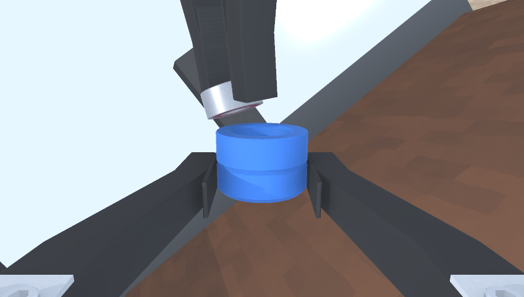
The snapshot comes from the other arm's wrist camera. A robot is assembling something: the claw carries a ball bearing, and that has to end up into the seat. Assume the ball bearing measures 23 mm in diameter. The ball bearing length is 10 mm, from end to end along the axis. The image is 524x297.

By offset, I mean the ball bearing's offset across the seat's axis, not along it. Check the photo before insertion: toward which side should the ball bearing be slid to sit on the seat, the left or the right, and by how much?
The right, 10.3 mm
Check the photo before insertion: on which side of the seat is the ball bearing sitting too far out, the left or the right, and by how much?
The left, 10.3 mm
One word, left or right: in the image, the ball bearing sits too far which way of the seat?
left
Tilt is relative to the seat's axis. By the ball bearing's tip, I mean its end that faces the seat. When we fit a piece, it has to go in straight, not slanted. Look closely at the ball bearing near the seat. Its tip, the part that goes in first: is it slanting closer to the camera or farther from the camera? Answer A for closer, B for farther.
A
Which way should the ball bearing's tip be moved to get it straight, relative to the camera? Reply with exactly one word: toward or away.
away
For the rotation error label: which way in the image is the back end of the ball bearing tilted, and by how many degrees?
Left, 16°
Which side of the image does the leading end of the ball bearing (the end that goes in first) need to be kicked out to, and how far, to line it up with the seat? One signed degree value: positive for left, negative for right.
16°
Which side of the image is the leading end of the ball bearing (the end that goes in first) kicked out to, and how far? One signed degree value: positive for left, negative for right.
-16°
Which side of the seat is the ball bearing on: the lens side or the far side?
the far side
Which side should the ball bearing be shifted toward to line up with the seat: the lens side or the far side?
the lens side
